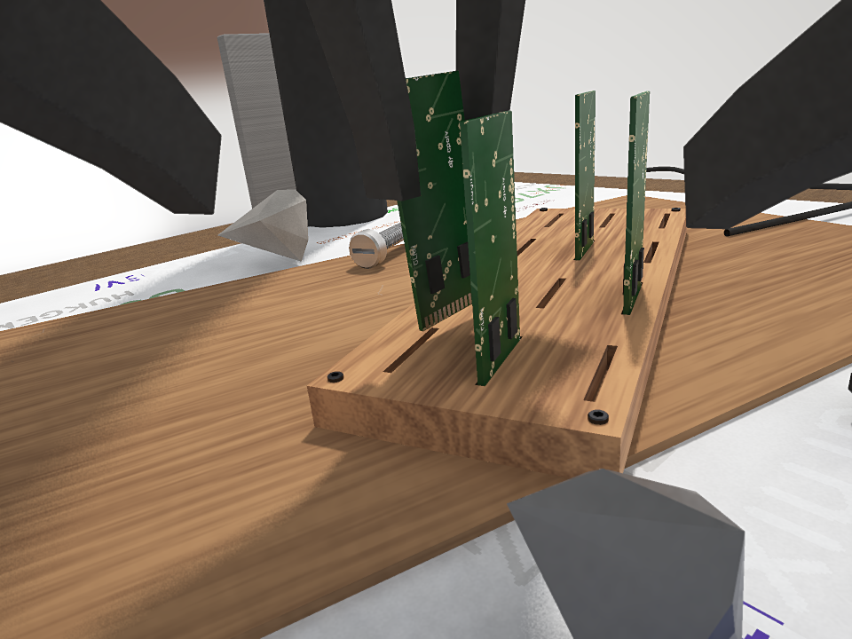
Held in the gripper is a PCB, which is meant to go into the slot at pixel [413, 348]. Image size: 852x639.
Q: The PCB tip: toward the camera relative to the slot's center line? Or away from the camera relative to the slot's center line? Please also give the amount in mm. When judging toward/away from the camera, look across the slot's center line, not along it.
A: Away, 13.8 mm
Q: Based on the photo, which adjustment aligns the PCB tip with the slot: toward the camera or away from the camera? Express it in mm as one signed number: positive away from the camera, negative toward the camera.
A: -13.8
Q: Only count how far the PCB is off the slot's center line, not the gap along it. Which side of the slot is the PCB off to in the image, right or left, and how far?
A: Right, 13.3 mm
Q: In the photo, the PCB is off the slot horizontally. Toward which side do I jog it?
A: The left side
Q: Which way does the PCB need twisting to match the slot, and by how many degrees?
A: Counterclockwise, 18°
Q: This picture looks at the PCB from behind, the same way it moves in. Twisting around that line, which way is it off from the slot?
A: Clockwise.
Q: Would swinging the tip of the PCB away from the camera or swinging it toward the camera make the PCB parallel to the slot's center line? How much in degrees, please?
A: 0 degrees
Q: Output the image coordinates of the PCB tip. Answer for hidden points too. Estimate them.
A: (454,312)
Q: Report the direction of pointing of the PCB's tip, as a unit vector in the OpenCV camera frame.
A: [0.15, 0.92, 0.37]
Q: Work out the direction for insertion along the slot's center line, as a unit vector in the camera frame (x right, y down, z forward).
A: [0.09, 0.92, 0.37]
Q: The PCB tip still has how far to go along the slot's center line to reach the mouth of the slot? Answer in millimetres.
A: 4.4 mm
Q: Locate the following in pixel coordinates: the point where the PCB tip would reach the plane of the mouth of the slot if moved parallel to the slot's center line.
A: (455,326)
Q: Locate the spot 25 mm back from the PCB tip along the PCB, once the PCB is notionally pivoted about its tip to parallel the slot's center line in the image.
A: (448,233)
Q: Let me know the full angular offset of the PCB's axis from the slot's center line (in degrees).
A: 3 degrees
